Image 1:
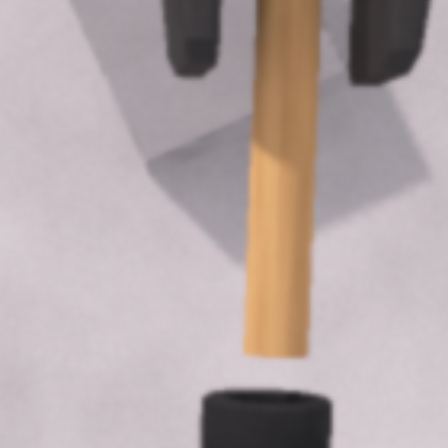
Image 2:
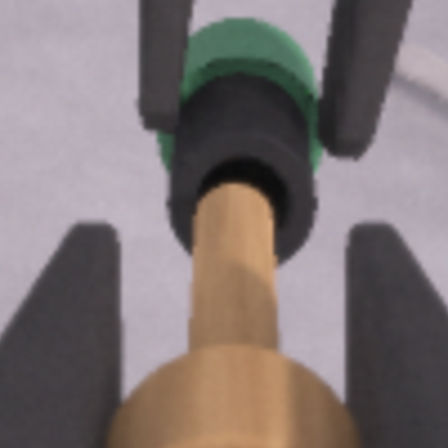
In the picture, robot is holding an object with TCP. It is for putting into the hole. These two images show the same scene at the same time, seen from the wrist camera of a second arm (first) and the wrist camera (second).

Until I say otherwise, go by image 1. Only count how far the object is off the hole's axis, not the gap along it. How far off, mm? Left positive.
-0.7 mm
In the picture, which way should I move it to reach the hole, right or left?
left
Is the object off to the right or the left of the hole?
It's off to the right.
